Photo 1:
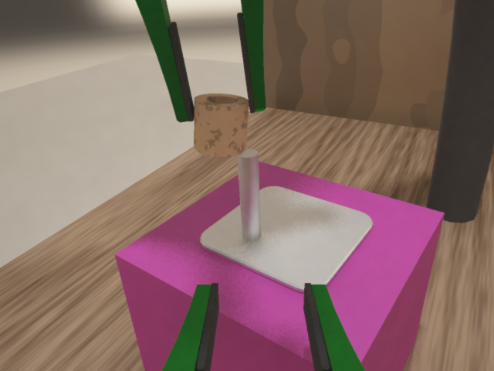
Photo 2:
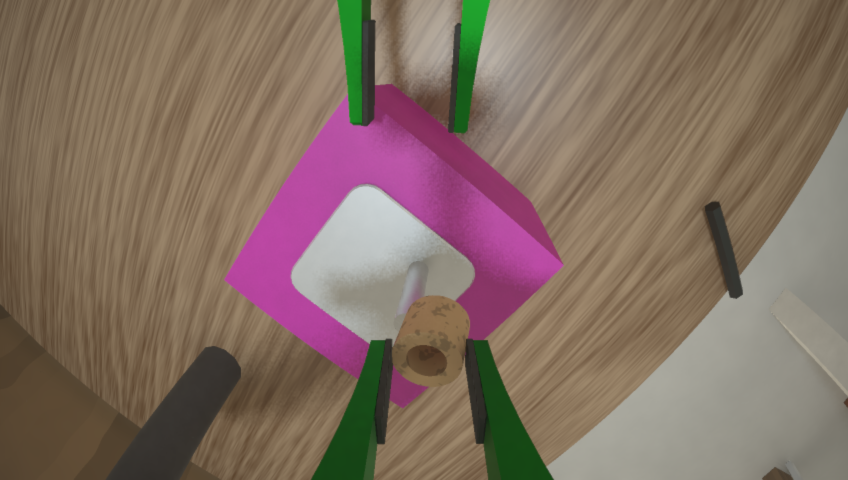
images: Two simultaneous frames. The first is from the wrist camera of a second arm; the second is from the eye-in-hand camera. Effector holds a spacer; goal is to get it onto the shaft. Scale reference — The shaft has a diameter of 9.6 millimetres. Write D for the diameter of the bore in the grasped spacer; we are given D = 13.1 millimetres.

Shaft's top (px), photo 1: (247,153)
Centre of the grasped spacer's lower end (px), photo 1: (220,147)
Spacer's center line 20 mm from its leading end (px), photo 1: (221,102)
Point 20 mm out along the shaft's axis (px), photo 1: (245,110)
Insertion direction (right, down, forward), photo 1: [0.04, 0.87, 0.49]
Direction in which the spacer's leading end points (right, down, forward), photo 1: [-0.07, 0.90, 0.42]
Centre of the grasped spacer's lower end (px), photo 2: (437,321)
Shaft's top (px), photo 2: (406,324)
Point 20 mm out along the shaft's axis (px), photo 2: (399,356)
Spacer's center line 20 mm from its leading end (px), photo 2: (427,358)
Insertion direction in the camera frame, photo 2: [0.08, -0.37, 0.93]
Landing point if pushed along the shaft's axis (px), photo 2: (438,313)
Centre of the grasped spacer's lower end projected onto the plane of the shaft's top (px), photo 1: (221,159)
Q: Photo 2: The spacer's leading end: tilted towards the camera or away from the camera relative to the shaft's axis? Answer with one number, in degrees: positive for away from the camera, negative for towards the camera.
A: -5
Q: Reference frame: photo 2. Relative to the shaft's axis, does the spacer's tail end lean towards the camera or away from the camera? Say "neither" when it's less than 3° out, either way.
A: Away
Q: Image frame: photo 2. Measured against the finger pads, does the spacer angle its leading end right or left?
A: Right
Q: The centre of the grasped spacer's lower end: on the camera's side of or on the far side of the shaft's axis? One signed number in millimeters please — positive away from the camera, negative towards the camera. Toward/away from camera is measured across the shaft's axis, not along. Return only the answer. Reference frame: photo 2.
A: -7
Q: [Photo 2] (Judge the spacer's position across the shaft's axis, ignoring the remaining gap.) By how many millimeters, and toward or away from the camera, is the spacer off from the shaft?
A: 7 mm toward the camera.
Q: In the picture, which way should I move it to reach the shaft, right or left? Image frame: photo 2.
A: left
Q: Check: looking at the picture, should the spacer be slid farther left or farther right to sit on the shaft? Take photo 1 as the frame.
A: Farther right
